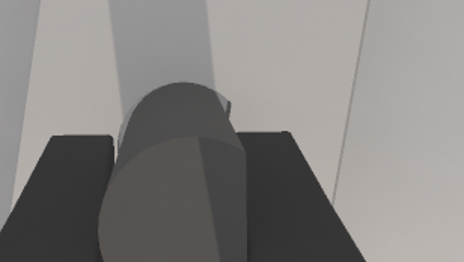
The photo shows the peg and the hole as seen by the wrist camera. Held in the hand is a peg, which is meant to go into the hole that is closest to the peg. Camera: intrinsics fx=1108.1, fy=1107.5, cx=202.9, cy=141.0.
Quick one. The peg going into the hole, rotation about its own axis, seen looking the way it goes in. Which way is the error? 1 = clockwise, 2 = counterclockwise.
2

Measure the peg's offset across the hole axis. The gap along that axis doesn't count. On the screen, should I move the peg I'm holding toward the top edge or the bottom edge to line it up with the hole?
bottom
